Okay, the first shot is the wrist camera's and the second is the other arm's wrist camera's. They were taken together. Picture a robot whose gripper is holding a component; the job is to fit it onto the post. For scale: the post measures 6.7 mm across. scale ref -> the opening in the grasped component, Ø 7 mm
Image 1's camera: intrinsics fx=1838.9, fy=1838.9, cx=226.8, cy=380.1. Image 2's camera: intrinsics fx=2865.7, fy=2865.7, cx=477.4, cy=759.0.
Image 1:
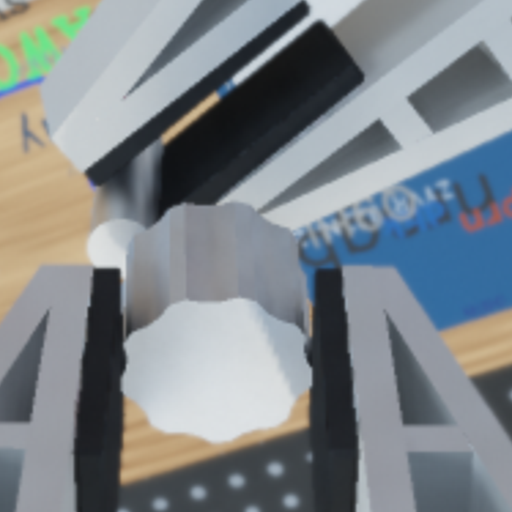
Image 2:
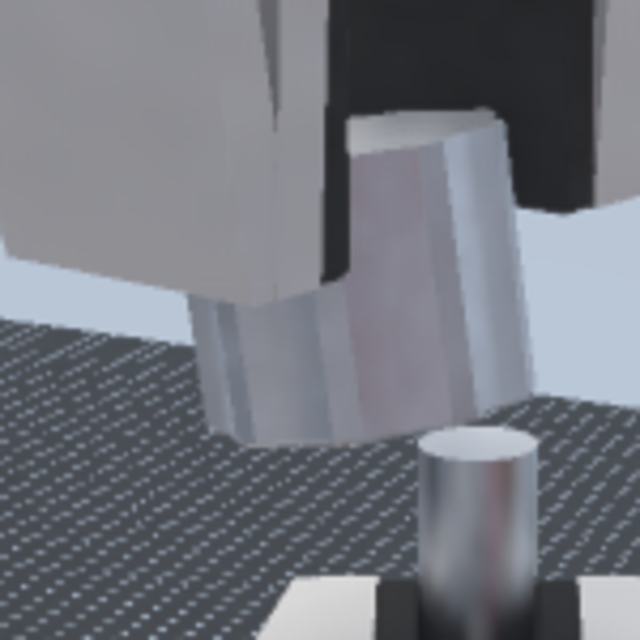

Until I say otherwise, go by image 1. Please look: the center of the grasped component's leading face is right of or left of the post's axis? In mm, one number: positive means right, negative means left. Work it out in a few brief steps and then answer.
Leading end at [213, 271], post at [122, 249]
Gap along the axis ≈ 4.1 mm
Pushed straight on, it lands at [213, 250]
Its miss has a component of 91.8 px right
Scale that way ≈ 10.2 px/mm
Offset = 91.8 / 10.2 = 9.0 mm
Answer: +9.0
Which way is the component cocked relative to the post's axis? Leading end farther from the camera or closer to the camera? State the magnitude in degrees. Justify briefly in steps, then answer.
If it were straight, the component would be seen about 31° from end-on
It's seen about 39° from end-on
Its back end leans 39 - 31 = 8° farther from the camera, so its leading end points closer to the camera
Answer: 8° closer
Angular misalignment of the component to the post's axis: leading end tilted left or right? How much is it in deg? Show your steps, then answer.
Leading end at [213, 271]
10 mm back along its center line: [215, 340]
If it were straight, that would be at [213, 328]
The difference has a component of 3.5 px right
At about 10.86 px/mm, that's 3.5 / 10.86 = 0.3 mm
Its back end leans asin(0.3 / 10) = 2° that way, so its leading end points left
Answer: 2° left
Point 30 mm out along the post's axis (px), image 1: [105, 429]
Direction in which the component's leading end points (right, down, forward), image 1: [-0.02, -0.68, 0.74]
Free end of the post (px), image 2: [477, 443]
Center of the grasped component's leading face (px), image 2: [373, 407]
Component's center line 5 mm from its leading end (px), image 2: [360, 315]
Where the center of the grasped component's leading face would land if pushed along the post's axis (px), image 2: [374, 481]
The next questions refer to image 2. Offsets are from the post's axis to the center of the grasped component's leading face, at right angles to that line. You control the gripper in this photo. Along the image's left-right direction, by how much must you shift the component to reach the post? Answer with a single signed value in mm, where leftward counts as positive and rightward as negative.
-5.7 mm
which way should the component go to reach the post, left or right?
right
